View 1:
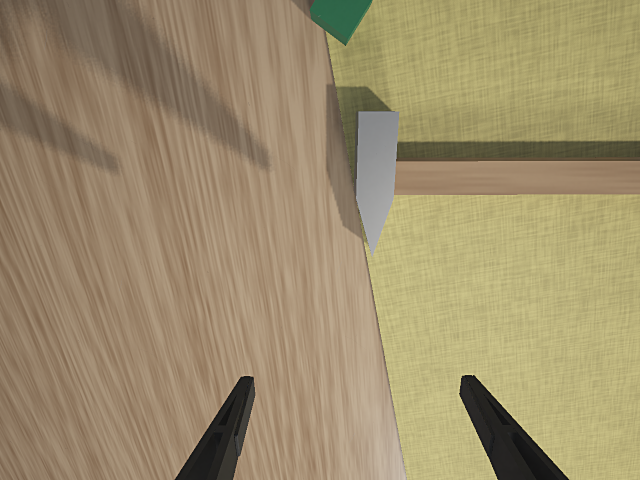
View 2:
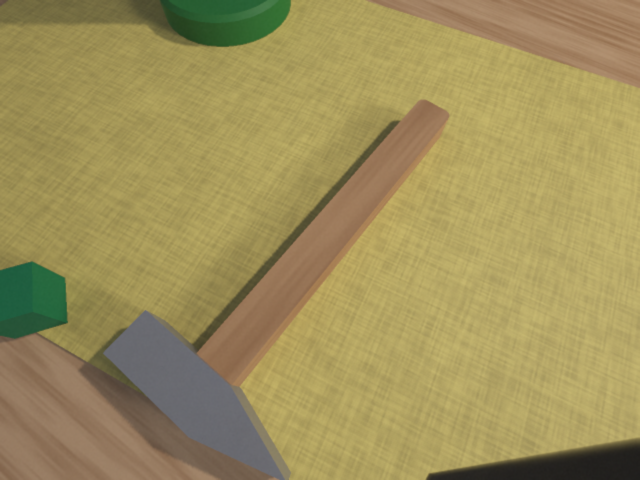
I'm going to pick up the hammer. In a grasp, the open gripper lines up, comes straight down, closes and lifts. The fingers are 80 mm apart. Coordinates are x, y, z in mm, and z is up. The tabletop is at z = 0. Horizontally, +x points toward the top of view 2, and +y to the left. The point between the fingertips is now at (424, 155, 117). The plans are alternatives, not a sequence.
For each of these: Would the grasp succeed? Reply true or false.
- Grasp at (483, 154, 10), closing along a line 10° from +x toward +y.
false
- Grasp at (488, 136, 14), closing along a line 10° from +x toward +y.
false
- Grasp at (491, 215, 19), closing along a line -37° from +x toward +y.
true
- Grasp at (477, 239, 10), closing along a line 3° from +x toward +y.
false
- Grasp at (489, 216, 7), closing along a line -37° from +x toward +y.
true
